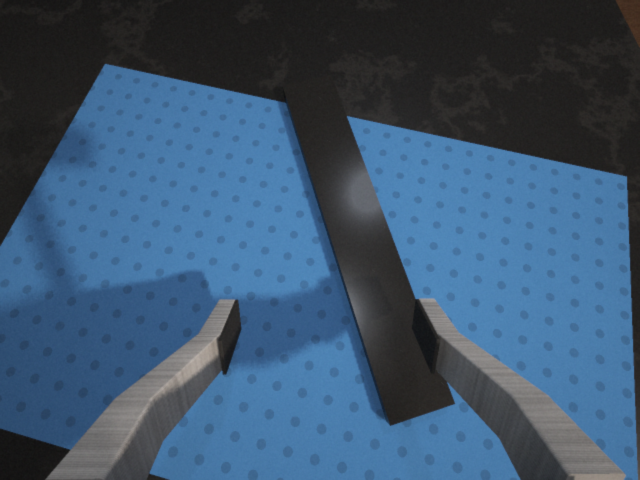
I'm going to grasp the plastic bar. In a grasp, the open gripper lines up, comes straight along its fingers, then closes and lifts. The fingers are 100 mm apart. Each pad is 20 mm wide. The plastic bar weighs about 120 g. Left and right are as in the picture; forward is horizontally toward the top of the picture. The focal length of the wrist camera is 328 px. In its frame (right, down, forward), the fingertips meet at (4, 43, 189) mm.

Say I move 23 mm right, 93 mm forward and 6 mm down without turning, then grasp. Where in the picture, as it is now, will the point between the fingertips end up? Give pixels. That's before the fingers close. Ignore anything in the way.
(359, 176)

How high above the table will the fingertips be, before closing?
34 mm

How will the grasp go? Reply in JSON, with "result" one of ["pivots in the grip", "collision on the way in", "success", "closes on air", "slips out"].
{"result": "closes on air"}
